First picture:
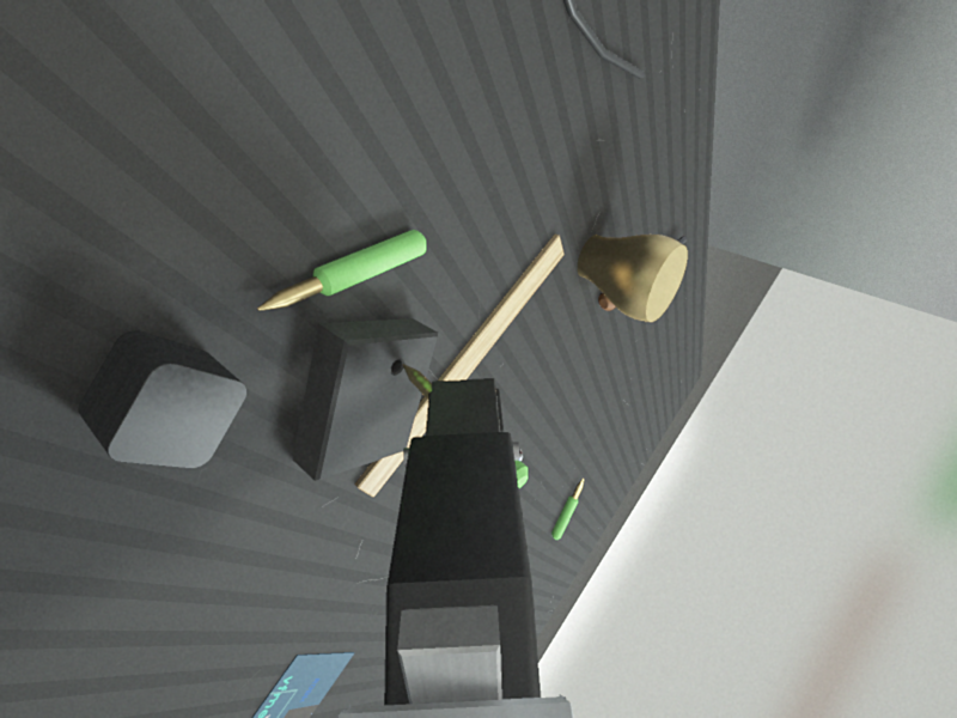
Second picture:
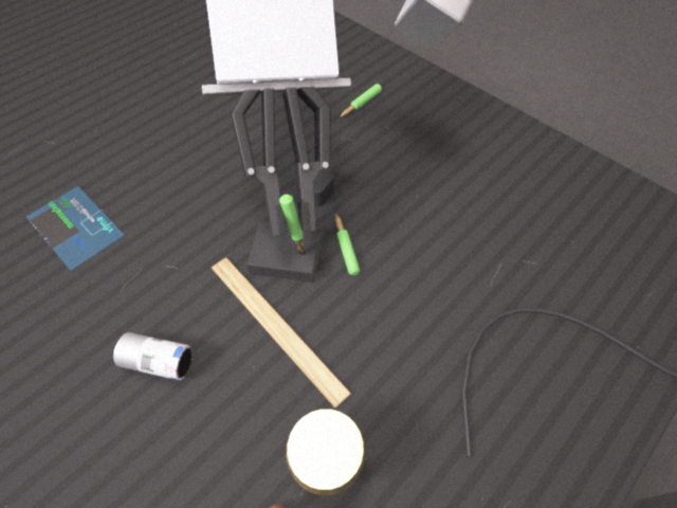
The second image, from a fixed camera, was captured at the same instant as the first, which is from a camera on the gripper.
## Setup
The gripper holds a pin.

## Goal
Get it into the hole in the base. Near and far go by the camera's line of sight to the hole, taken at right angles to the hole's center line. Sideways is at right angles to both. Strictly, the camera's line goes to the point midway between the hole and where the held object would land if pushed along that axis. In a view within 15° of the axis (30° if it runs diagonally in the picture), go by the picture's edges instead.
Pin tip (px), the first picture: (403, 364)
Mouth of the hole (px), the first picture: (397, 367)
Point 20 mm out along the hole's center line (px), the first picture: (433, 390)
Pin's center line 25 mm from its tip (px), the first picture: (441, 403)
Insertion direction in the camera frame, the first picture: [-0.74, -0.42, 0.52]
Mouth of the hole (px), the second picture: (302, 251)
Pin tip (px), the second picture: (303, 253)
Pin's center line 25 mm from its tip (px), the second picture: (297, 234)
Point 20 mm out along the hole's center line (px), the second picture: (301, 237)
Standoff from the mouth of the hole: 0.02 cm
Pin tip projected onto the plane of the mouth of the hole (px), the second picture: (303, 253)
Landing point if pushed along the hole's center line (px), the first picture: (402, 364)
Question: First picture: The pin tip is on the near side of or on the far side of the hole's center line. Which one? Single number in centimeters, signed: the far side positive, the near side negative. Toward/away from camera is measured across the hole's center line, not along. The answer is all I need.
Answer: 0.18
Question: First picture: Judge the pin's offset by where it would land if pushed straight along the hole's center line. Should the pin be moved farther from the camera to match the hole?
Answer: No
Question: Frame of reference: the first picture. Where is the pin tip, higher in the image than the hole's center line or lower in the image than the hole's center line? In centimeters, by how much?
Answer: 0.20 cm higher
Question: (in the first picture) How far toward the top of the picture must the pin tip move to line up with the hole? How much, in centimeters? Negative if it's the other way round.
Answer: -0.20
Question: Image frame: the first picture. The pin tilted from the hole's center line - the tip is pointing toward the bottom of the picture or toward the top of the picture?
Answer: Up
